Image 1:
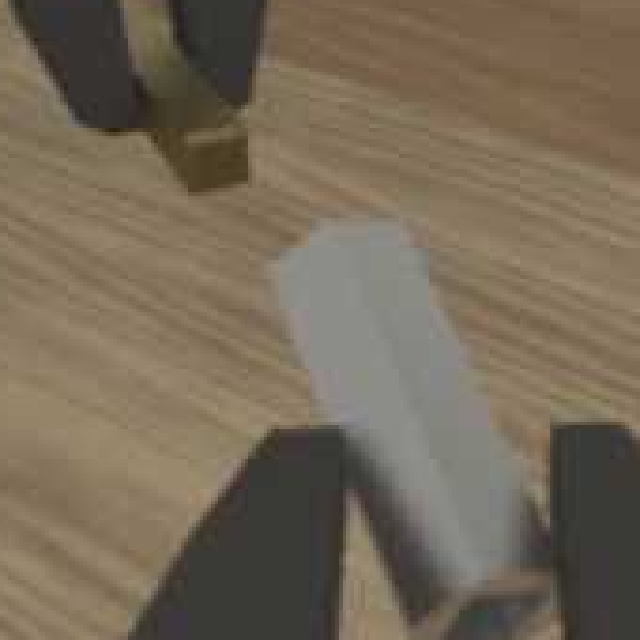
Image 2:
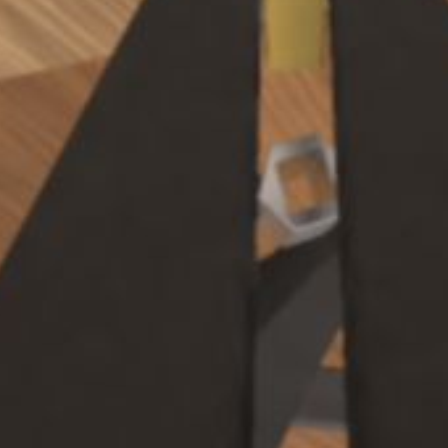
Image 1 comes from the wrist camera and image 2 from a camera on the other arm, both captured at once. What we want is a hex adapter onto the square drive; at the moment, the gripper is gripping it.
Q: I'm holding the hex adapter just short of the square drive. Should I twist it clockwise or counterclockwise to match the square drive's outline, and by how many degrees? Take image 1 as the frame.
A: Counterclockwise, 17 degrees.
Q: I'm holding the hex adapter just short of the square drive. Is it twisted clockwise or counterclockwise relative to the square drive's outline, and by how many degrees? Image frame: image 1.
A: Clockwise, 17 degrees.
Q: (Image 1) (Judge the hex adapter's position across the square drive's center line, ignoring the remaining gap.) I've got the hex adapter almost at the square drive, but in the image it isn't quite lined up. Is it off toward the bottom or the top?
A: top
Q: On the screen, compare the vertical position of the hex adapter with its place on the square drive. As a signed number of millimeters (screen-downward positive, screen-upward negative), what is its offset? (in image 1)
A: -3 mm
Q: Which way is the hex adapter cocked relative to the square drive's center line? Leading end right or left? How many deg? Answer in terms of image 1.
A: Right, 3°
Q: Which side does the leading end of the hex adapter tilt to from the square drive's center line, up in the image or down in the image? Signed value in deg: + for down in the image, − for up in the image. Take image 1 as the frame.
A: -19
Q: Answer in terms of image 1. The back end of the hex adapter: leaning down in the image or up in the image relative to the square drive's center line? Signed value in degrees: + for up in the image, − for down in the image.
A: -19
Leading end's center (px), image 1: (339, 269)
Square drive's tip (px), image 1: (220, 163)
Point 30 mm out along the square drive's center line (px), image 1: (336, 311)
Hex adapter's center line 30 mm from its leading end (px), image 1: (473, 577)
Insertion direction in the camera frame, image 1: [-0.44, -0.48, 0.76]
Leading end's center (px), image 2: (305, 180)
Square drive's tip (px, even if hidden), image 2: (295, 48)
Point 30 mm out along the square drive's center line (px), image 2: (296, 167)
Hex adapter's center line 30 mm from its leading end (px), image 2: (293, 202)
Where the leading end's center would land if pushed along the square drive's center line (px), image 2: (305, 69)
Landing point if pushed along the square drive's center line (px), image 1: (229, 134)
